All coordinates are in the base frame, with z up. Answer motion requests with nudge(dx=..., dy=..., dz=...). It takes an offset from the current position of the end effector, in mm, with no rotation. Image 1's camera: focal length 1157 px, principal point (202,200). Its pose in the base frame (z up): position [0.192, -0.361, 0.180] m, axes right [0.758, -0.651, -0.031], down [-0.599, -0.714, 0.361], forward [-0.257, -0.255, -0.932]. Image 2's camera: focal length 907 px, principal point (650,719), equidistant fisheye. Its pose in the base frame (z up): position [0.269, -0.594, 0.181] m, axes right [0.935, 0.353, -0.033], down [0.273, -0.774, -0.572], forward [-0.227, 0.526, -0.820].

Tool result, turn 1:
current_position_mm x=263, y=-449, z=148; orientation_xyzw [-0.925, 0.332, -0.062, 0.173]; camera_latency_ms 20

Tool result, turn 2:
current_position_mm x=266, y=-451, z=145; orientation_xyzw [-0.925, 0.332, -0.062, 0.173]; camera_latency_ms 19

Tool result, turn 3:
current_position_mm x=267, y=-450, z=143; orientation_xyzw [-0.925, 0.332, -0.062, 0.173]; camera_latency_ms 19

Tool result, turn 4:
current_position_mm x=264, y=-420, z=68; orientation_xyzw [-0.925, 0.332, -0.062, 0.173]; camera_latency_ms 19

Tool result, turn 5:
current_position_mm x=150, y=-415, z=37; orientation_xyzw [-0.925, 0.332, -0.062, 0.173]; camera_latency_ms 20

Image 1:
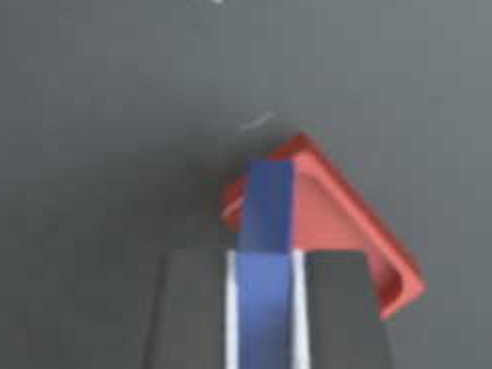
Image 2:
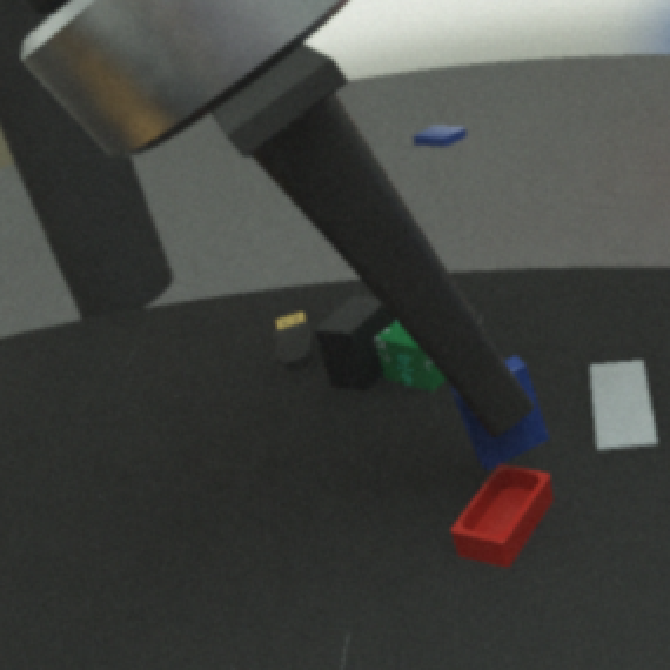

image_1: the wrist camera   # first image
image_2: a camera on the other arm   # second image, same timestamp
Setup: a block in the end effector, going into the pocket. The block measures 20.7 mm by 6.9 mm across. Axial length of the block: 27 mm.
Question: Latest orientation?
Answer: [-0.925, 0.332, -0.062, 0.173]
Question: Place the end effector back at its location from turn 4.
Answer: nudge(dx=114, dy=-5, dz=31)
